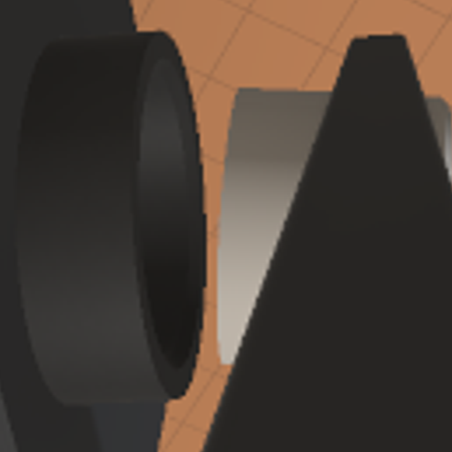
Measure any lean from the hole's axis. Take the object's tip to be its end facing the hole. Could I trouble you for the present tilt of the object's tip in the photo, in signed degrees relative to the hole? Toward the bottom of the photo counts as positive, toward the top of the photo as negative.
-6°
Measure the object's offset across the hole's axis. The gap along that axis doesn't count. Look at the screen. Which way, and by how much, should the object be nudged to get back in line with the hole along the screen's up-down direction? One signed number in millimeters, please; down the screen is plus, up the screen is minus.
-1.3 mm
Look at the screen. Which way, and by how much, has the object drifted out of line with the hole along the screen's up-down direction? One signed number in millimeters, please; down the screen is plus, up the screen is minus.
+1.3 mm
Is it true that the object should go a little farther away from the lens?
No
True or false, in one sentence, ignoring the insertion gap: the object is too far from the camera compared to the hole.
True, it is too far from the camera.
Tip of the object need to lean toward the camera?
No
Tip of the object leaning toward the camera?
Yes
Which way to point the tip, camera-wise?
Away from the camera.
